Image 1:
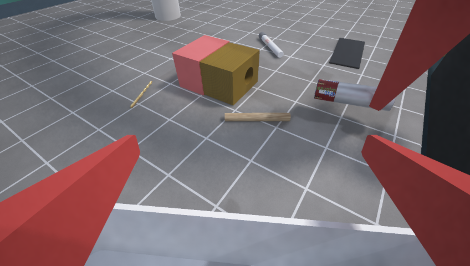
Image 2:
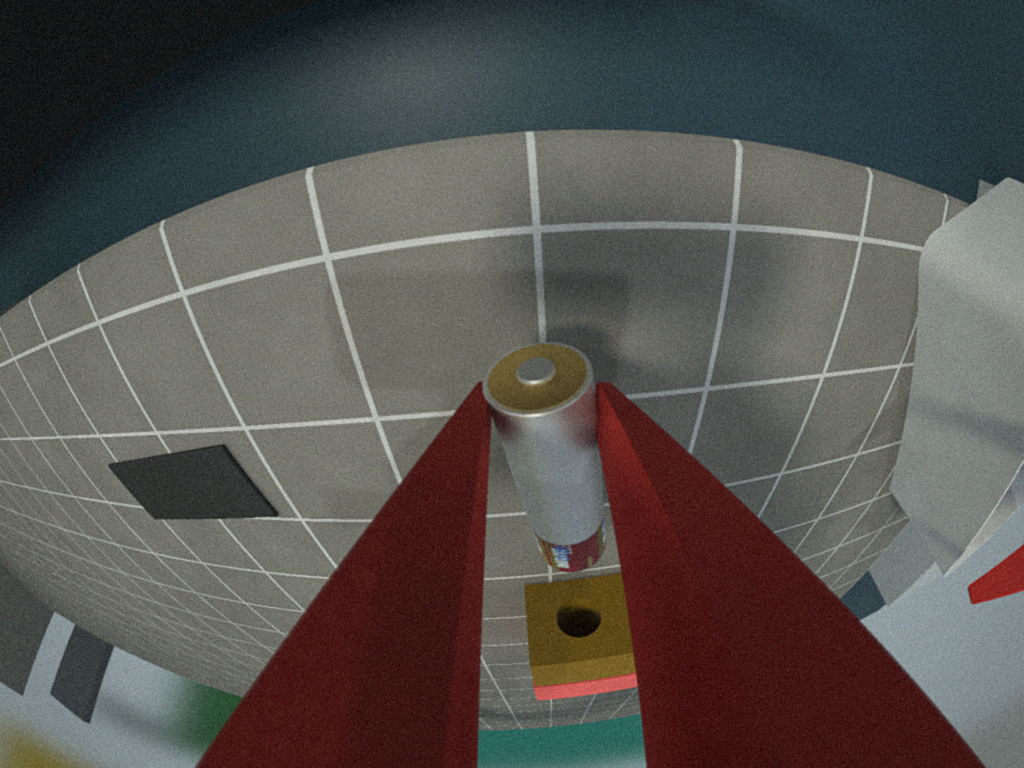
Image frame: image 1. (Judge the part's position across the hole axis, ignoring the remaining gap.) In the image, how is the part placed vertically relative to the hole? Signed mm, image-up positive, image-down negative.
+7 mm

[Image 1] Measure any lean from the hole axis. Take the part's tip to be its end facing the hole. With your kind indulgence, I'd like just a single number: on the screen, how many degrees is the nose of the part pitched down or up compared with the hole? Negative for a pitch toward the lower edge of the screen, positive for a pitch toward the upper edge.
-8°

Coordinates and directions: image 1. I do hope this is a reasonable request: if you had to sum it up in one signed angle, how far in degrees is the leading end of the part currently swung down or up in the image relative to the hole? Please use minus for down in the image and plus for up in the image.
-8°

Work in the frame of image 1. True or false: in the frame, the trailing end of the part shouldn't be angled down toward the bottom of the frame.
False

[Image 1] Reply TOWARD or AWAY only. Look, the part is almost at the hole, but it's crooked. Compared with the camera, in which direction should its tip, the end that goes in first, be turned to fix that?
AWAY

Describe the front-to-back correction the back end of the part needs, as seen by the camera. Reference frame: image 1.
Leaning toward the camera
